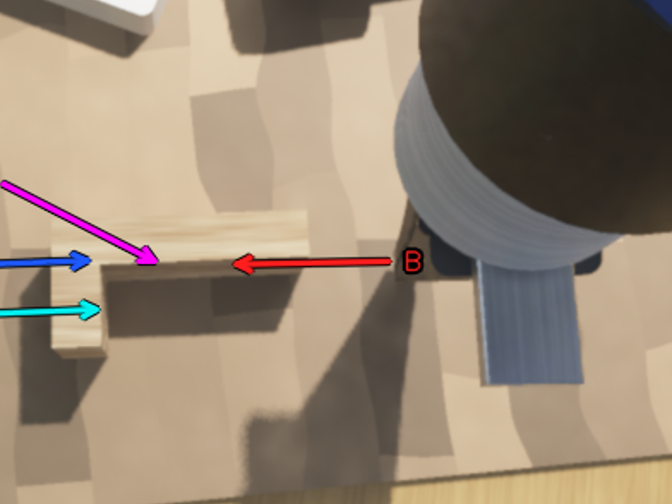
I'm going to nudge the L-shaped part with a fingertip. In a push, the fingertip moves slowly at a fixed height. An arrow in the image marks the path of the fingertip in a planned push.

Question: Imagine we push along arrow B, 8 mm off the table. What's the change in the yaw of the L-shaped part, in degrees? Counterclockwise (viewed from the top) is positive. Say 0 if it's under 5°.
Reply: 0
